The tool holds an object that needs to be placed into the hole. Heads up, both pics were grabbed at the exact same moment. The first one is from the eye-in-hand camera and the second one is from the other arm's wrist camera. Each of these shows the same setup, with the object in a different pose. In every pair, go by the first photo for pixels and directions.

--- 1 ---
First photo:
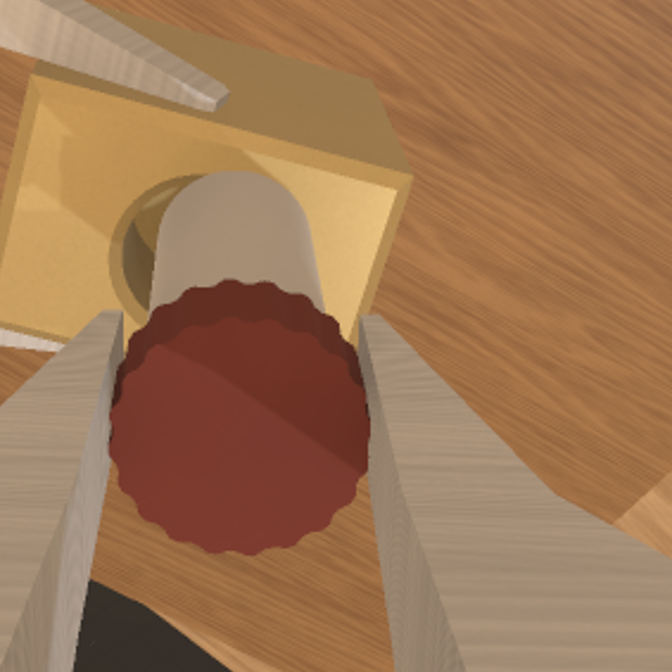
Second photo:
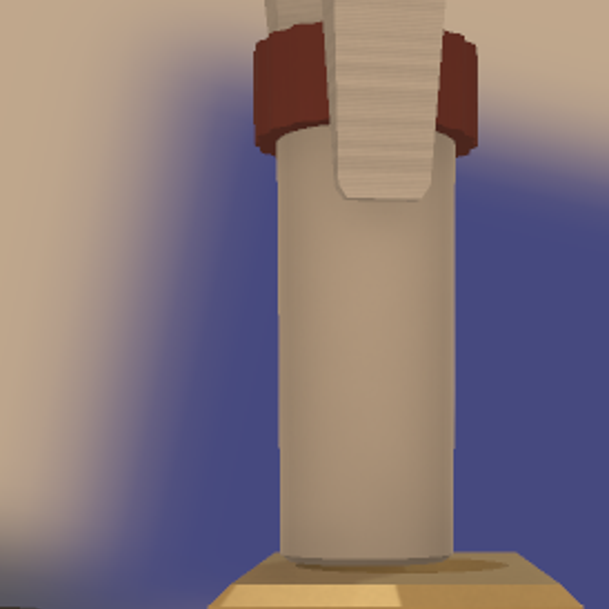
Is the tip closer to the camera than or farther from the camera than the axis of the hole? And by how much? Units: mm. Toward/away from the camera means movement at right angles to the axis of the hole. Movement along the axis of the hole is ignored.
Closer, 3.6 mm

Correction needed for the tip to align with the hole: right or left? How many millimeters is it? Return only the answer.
Left, 5.4 mm

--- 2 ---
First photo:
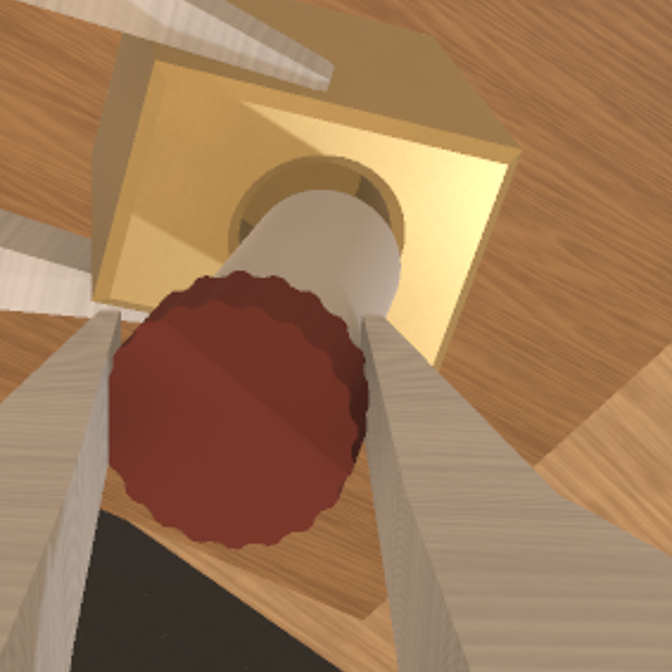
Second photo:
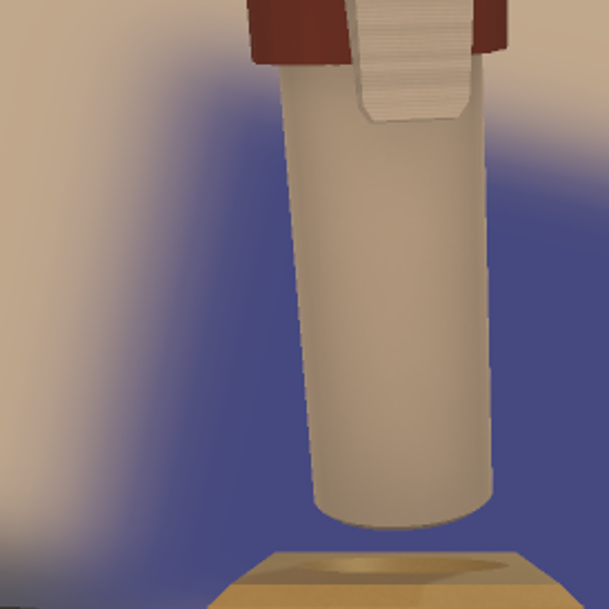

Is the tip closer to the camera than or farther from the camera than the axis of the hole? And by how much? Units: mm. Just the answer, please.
Farther, 0.2 mm

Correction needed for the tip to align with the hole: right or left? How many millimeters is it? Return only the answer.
Right, 0.1 mm

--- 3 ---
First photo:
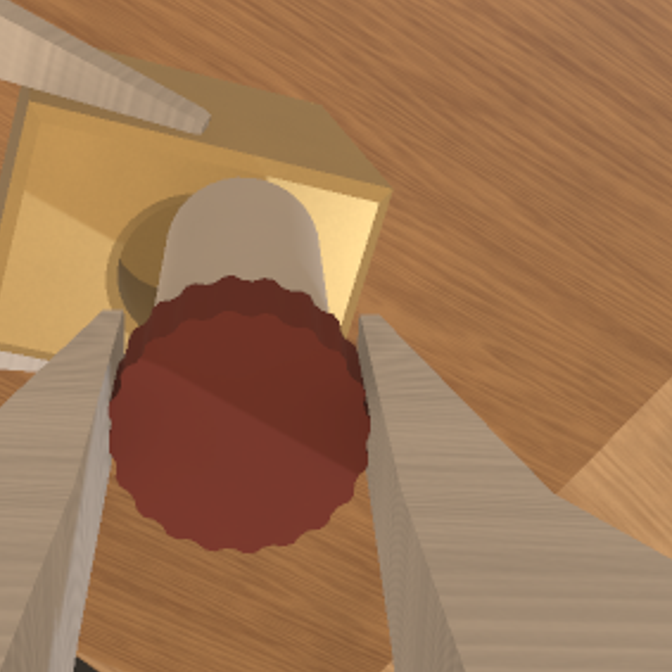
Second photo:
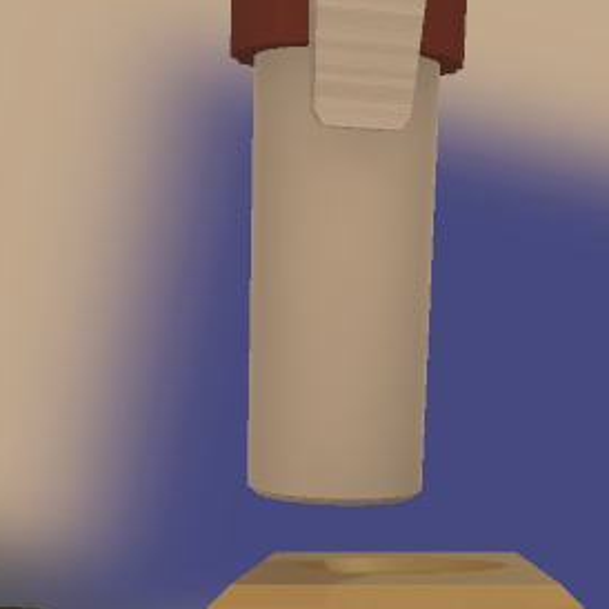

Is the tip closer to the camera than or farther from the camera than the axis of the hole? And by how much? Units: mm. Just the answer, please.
Closer, 5.3 mm

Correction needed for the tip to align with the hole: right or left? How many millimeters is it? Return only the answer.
Left, 9.0 mm
